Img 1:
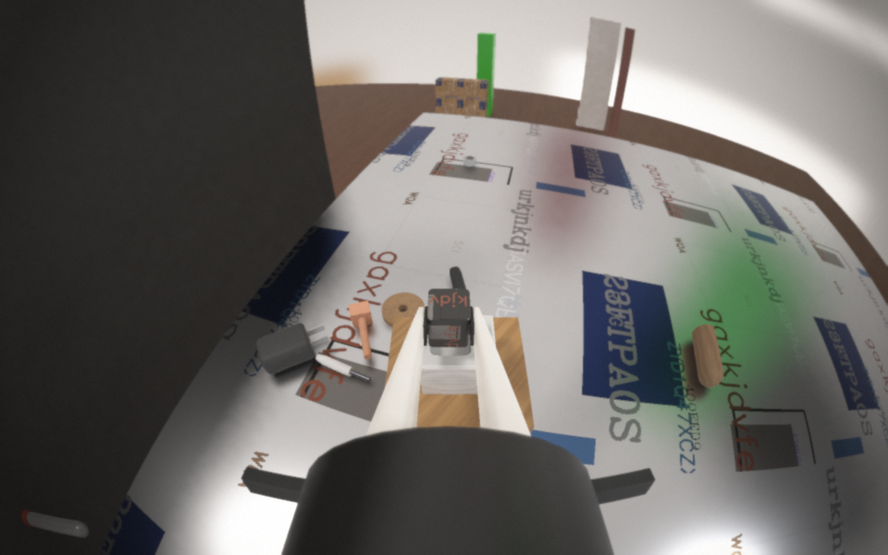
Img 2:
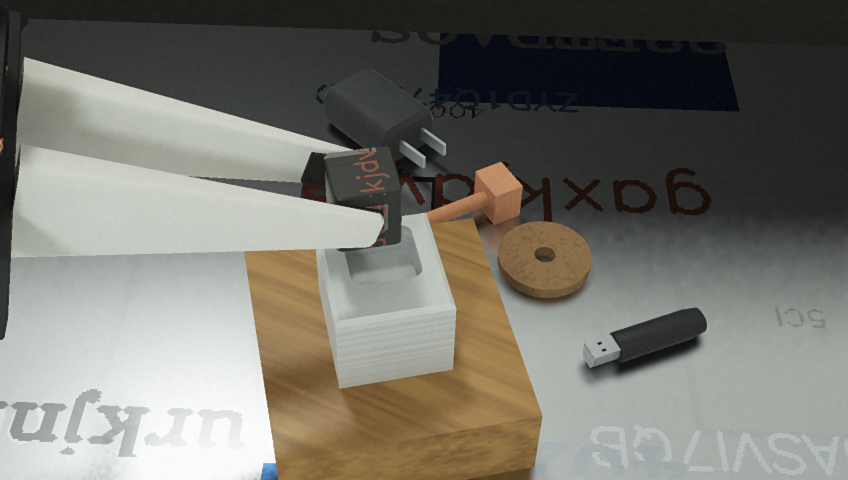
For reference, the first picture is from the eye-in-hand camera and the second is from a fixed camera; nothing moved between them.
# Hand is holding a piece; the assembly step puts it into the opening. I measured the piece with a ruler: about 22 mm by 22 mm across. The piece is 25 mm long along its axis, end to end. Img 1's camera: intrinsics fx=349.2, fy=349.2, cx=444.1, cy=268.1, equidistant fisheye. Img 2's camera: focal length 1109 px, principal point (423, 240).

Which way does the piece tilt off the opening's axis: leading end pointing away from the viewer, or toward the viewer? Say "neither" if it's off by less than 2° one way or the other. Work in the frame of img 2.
neither

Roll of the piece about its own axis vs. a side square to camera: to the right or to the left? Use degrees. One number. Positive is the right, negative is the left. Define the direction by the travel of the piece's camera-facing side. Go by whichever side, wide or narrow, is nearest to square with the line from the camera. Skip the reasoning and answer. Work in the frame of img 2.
9.6
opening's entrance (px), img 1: (450, 338)
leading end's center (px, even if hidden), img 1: (448, 332)
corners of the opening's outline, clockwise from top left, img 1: (430, 322), (469, 322), (471, 355), (429, 355)
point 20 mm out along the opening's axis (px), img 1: (450, 317)
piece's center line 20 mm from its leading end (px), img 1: (448, 309)
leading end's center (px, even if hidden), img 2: (363, 225)
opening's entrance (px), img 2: (381, 254)
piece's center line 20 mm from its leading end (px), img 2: (362, 182)
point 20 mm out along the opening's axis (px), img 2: (381, 213)
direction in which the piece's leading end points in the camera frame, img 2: [-0.03, 0.68, 0.73]
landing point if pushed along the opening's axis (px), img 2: (364, 254)
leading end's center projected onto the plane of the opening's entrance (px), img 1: (448, 346)

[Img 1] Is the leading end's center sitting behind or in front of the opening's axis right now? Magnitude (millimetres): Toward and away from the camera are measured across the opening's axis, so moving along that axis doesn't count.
in front, 5.7 mm
